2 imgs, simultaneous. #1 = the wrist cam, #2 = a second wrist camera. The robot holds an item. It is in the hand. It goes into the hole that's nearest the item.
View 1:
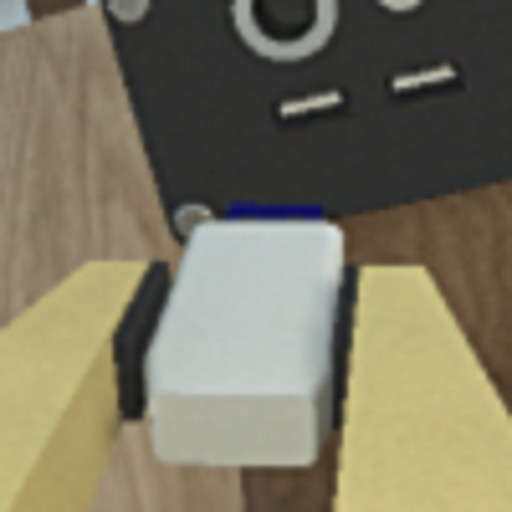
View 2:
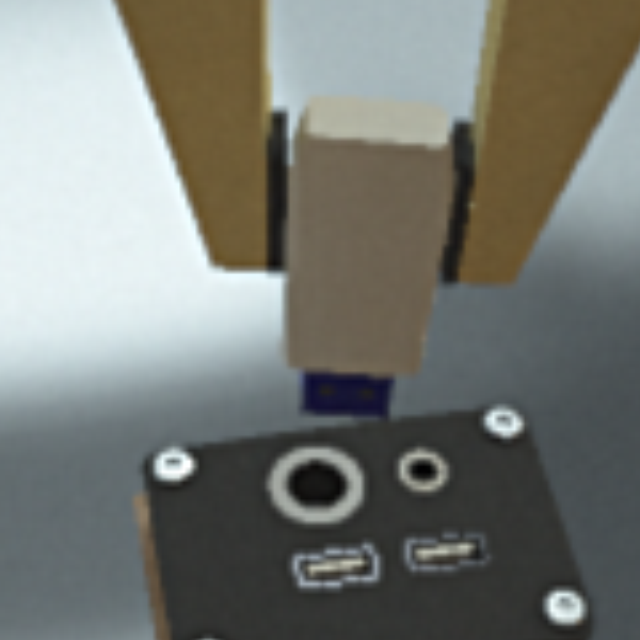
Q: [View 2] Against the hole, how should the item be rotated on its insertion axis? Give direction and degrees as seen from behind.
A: Anticlockwise 13°
